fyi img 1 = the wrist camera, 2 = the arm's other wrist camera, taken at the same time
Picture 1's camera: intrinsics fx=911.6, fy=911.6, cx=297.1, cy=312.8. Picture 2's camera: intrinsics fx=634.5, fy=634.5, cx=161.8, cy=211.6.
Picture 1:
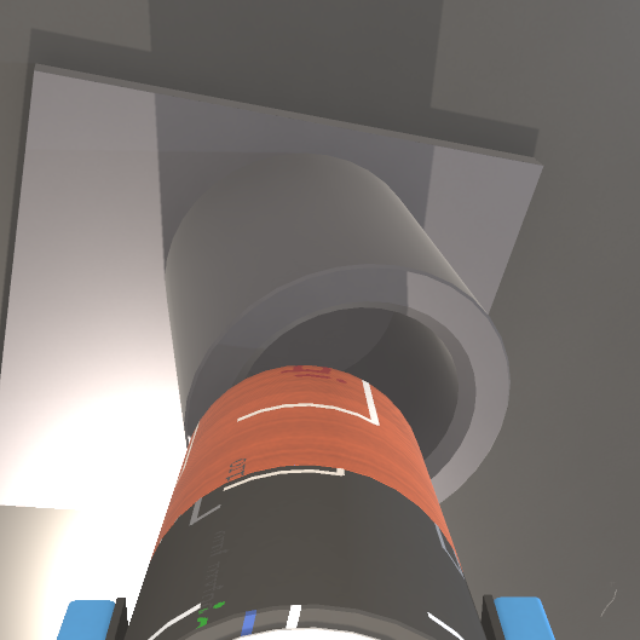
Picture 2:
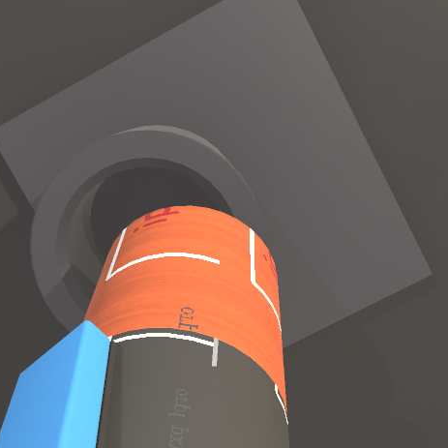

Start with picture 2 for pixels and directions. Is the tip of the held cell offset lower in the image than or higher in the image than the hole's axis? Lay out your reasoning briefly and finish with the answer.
Leading end at (190, 281), hole at (147, 249)
Gap along the axis ≈ 8.5 mm
Pushed straight in, it lands at (189, 270)
Its miss has a component of 19.9 px toward the bottom of the picture
Scale that way ≈ 4.77 px/mm
Offset = 19.9 / 4.77 = 4.2 mm
=> lower

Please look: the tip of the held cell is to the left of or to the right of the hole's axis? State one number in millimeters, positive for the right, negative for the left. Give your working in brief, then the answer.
Leading end at (190, 281), hole at (147, 249)
Gap along the axis ≈ 8.5 mm
Pushed straight in, it lands at (189, 270)
Its miss has a component of 42.1 px to the right
Scale that way ≈ 4.88 px/mm
Offset = 42.1 / 4.88 = 8.6 mm
=> 8.6

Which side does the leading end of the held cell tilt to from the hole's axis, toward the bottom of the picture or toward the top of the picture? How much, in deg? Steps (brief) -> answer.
Leading end at (190, 281)
30 mm back along its center line: (173, 393)
If it were straight, that would be at (192, 335)
The difference has a component of 62.3 px toward the bottom of the picture
At about 6.43 px/mm, that's 62.3 / 6.43 = 9.7 mm
Its rear end leans asin(9.7 / 30) = 19° that way, so its leading end points toward the top of the picture
=> up, 19°
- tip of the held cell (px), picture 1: (303, 479)
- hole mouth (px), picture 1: (352, 416)
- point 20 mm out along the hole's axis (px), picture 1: (389, 506)
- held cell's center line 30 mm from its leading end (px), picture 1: (304, 592)
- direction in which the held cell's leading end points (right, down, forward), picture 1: [0.00, -0.22, 0.98]
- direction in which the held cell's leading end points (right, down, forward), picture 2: [0.12, -0.47, 0.88]
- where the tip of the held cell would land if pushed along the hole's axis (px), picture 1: (292, 442)

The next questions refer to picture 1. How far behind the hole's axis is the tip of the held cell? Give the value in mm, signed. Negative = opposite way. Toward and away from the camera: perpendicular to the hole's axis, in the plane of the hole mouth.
0.9

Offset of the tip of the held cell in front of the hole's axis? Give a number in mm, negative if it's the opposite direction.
-0.9
